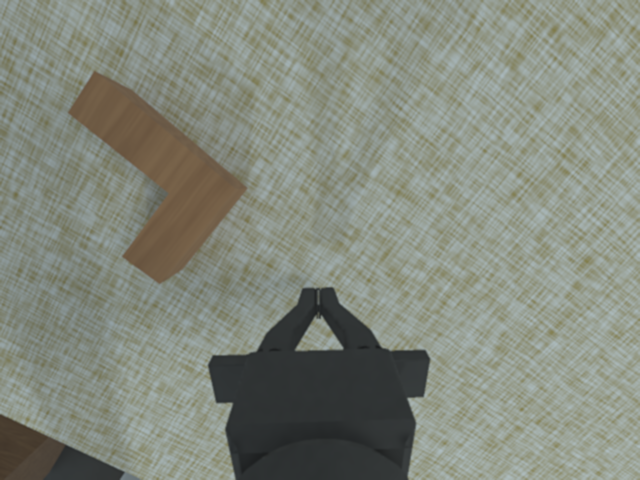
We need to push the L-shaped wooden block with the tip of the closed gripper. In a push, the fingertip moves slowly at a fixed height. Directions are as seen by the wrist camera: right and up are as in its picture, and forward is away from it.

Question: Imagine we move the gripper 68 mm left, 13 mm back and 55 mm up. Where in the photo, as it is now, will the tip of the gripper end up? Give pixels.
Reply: (201, 206)

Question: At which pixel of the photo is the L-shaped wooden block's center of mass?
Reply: (171, 184)

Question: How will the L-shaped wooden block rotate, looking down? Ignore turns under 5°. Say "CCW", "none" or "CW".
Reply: none

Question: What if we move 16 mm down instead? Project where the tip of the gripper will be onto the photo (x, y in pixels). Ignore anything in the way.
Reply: (318, 320)

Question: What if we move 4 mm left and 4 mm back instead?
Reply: (311, 295)
